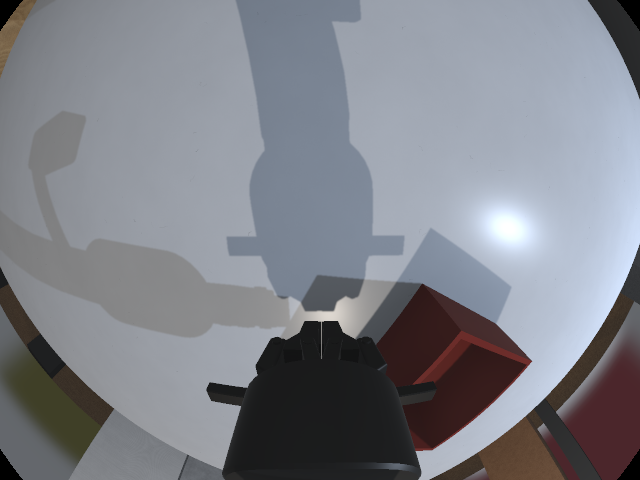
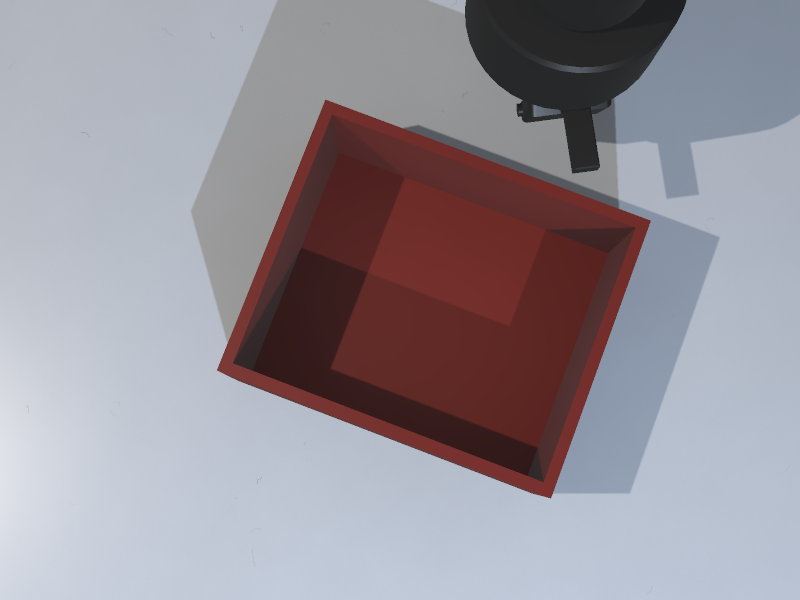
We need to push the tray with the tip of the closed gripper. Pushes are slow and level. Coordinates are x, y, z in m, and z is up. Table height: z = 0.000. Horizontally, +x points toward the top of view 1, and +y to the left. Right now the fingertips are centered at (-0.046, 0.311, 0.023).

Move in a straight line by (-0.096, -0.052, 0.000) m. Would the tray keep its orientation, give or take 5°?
No

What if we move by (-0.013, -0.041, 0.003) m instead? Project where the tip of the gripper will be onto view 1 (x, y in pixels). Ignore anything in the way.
(387, 354)

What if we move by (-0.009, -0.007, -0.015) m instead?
(332, 333)

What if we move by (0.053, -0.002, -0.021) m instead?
(324, 238)

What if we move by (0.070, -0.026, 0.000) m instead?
(376, 217)

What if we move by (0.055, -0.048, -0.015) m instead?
(405, 239)
